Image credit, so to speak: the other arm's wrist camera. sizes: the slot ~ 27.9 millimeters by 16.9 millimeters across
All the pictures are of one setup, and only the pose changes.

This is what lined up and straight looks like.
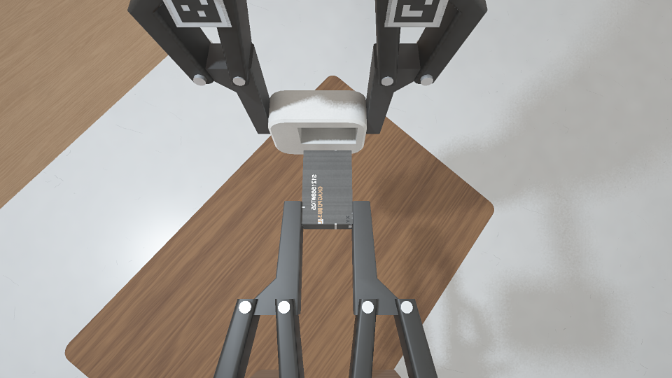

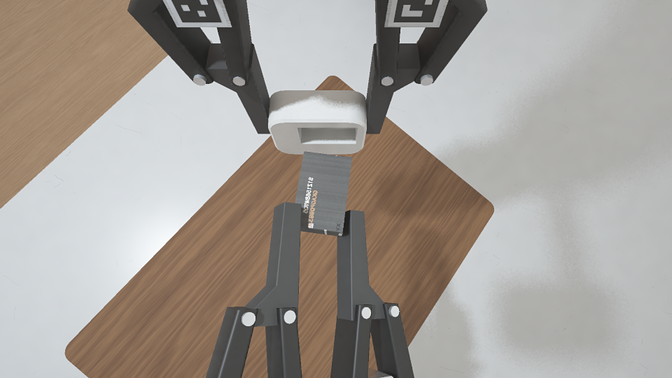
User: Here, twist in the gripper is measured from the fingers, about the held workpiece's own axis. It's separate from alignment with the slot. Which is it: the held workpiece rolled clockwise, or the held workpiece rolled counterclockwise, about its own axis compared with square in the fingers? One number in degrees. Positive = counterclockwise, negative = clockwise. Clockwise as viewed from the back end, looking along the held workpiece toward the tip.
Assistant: 30
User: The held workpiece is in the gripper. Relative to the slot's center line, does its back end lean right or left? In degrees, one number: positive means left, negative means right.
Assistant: 8
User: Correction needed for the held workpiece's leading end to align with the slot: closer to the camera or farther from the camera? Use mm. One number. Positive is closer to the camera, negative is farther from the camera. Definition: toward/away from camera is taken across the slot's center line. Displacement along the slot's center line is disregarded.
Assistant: -1.5
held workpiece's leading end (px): (328, 158)
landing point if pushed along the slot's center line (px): (328, 134)
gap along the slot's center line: 12.6 mm

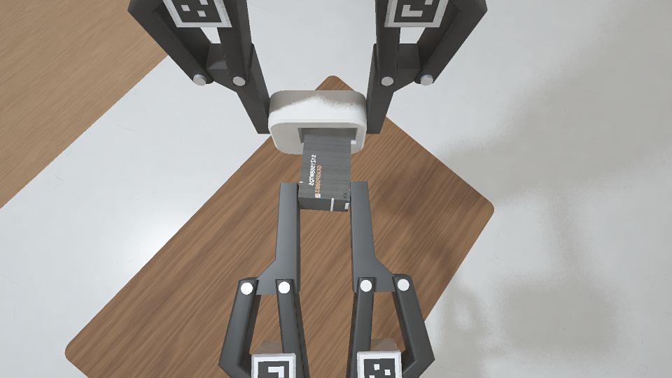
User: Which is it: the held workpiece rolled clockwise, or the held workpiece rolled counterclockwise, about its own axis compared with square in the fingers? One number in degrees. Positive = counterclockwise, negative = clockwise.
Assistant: -4
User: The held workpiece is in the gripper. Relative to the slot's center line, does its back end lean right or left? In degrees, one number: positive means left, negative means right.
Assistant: 2
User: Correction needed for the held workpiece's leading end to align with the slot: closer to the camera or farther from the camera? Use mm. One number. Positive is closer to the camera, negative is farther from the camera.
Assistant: 3.0
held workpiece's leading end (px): (327, 142)
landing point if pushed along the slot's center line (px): (327, 138)
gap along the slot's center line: 2.2 mm

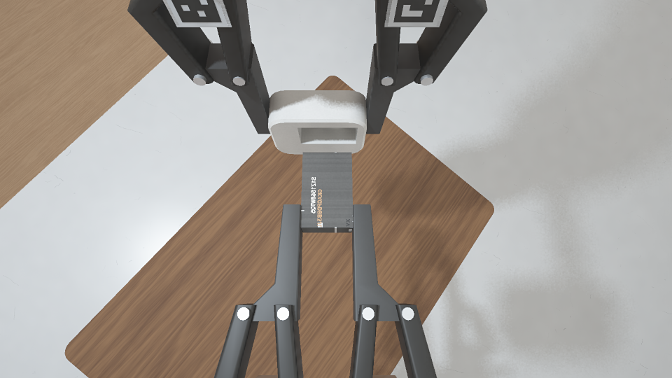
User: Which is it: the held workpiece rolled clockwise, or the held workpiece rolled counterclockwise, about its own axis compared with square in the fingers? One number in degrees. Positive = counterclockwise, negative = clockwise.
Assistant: 0
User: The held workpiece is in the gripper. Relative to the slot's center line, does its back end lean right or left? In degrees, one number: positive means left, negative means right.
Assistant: 0
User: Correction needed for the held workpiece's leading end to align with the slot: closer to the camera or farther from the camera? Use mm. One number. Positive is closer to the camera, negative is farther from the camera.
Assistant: -2.5
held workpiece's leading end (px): (327, 156)
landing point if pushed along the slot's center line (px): (327, 133)
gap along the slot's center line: 12.0 mm

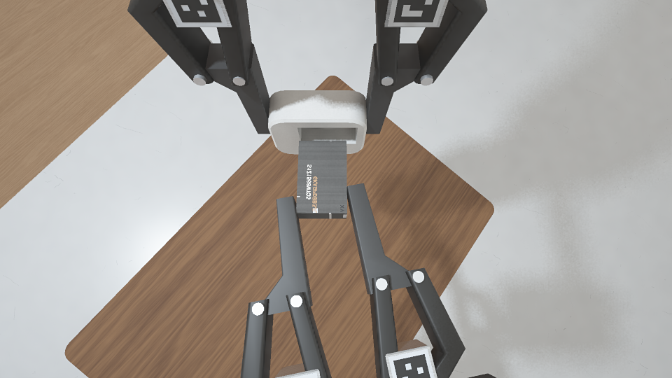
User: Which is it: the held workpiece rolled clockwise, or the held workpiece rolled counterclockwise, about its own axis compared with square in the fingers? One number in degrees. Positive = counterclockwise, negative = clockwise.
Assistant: 0
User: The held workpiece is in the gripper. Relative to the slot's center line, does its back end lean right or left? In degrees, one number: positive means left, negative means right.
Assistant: 0
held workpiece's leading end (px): (323, 145)
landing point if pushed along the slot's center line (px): (323, 136)
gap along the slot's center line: 5.1 mm

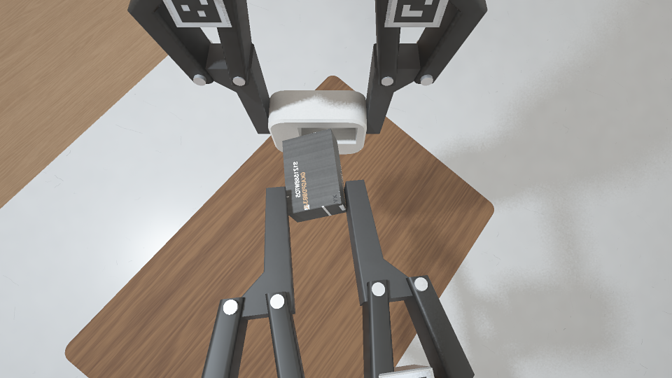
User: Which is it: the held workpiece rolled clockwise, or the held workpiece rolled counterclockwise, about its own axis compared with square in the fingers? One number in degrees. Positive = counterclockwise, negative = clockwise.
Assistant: 18
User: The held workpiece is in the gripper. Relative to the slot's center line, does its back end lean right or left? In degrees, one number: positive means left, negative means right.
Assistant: -7
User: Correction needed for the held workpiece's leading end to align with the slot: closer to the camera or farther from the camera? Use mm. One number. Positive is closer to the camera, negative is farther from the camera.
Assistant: -11.0
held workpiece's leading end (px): (310, 140)
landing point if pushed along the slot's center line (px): (310, 124)
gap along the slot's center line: 8.2 mm

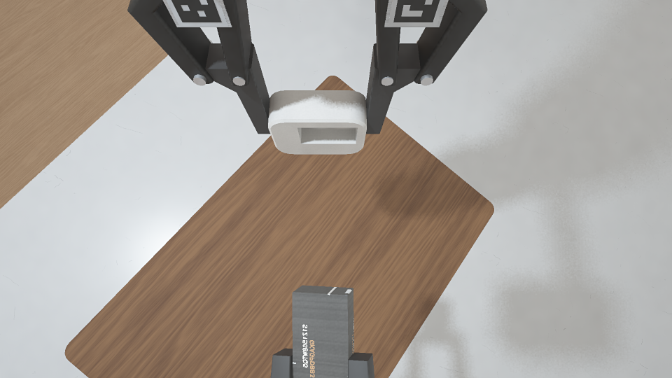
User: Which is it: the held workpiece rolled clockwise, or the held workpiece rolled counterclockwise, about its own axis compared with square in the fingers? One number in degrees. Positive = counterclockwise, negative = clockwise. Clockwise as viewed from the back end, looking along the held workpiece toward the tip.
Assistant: 0
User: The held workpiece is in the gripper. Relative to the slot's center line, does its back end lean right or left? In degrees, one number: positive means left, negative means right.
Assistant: -1
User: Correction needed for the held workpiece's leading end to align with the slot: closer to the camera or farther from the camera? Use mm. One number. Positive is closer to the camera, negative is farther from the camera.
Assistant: -7.4
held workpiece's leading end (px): (323, 289)
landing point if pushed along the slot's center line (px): (325, 128)
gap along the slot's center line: 71.7 mm

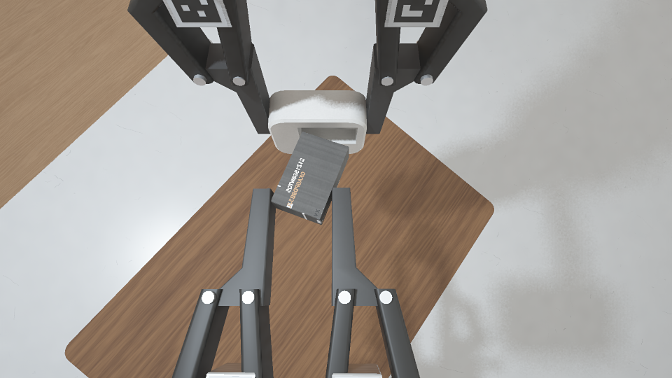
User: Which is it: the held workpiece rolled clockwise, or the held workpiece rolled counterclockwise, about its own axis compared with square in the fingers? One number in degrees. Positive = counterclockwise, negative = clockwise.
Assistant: 0
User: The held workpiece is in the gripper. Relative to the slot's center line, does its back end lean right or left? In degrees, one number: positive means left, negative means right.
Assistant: 21
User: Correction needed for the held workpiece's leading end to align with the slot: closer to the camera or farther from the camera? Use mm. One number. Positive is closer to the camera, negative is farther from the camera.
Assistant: -7.6
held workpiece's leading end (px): (326, 144)
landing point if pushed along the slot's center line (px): (326, 128)
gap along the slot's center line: 8.0 mm
